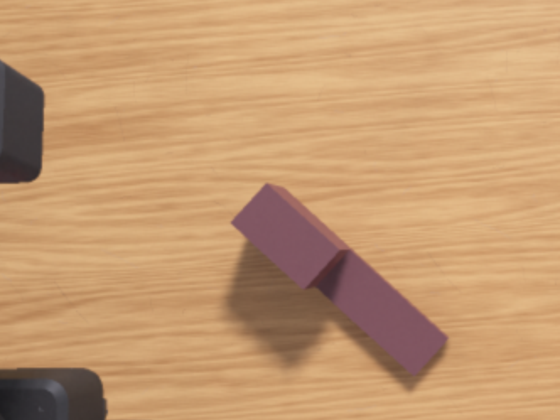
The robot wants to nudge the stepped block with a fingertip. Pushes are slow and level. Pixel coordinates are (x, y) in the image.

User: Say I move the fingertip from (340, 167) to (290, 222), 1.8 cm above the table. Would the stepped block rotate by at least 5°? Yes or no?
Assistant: Yes
